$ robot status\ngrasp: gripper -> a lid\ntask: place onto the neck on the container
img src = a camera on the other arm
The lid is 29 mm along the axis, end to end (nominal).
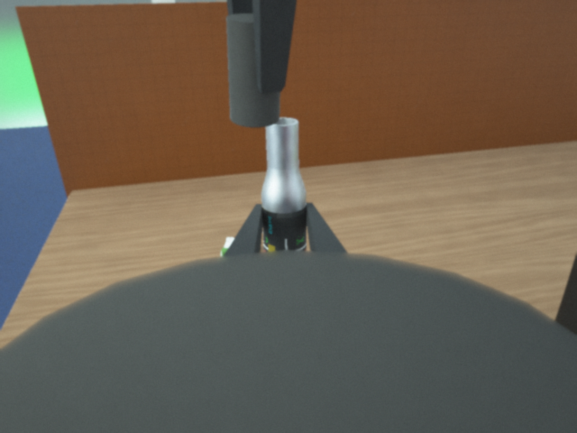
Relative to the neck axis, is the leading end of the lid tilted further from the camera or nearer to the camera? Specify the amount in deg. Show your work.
If it were straight, the lid would be seen about 77° from end-on
It's seen about 70° from end-on
Its back end leans 77 - 70 = 7° nearer to the camera, so its leading end points further from the camera
Final answer: further, 7°

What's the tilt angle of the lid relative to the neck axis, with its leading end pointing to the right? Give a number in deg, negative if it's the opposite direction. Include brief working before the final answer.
Leading end at (254, 118)
20 mm back along its center line: (254, 51)
If it were straight, that would be at (251, 50)
The difference has a component of 3.5 px to the right
At about 3.48 px/mm, that's 3.5 / 3.48 = 1.0 mm
Its back end leans asin(1.0 / 20) = 3° that way, so its leading end points to the left
Final answer: -3

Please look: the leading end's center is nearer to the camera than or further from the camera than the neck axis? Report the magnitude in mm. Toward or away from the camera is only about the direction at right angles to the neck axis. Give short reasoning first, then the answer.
Leading end at (254, 118), neck at (281, 121)
Gap along the axis ≈ 4.9 mm
Pushed straight on, it lands at (255, 134)
Its miss has a component of 11.9 px nearer to the camera
Scale that way ≈ 0.76 px/mm
Offset = 11.9 / 0.76 = 15.7 mm
Final answer: nearer, 15.7 mm
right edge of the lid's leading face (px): (279, 119)
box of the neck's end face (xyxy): [265, 117, 298, 125]
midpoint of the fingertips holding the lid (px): (258, 83)
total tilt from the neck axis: 8°
